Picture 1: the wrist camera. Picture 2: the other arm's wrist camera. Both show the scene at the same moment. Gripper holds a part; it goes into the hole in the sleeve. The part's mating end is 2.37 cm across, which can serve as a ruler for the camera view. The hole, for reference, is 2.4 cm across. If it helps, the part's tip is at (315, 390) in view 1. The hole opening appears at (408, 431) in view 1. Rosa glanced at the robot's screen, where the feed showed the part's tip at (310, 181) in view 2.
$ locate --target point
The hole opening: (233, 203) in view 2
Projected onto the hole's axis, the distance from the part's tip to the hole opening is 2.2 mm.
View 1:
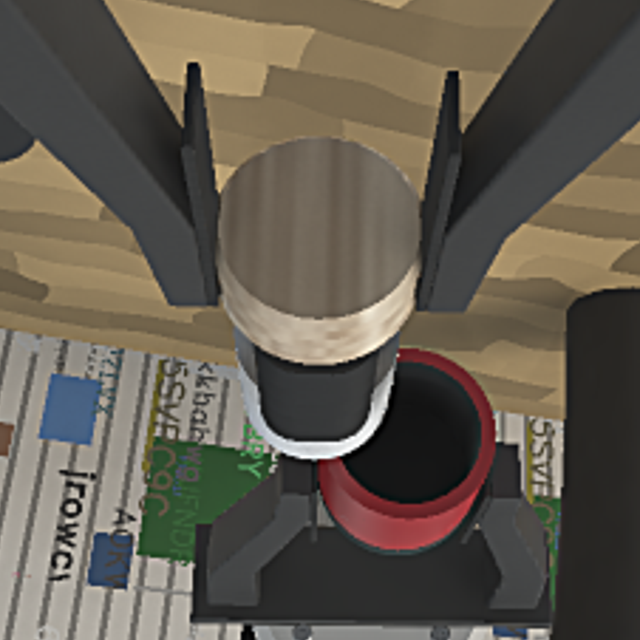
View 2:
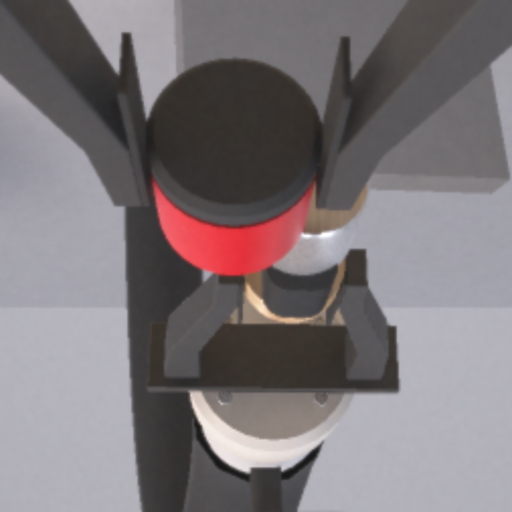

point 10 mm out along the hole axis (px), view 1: (413, 412)
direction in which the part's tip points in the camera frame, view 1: [-0.05, 0.41, 0.91]
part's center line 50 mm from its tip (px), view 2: (293, 262)
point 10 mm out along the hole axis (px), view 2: (232, 222)
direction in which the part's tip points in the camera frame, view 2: [0.03, -0.39, -0.92]
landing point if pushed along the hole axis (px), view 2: (311, 176)
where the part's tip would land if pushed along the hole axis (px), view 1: (315, 394)
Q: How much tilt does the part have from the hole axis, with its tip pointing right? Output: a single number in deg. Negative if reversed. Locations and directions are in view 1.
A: 0
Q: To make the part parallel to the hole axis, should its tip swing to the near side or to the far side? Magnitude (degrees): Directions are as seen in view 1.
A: 0°
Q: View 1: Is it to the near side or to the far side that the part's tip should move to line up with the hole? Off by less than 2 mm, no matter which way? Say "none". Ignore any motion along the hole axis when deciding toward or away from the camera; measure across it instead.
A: near side
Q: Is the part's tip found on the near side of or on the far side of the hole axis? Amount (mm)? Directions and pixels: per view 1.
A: far side, 4 mm
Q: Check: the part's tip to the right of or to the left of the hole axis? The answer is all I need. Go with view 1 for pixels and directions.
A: left
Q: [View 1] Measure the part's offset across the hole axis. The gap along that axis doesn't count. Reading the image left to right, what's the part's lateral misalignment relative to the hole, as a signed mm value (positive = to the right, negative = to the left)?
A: -16 mm
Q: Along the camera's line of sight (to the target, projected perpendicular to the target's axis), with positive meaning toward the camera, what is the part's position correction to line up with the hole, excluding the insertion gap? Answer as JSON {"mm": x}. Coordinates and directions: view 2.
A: {"mm": 8}
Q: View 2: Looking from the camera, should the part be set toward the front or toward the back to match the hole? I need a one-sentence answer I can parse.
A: It should be set toward the front.
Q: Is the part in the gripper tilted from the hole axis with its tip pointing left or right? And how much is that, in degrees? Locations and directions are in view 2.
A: 0°
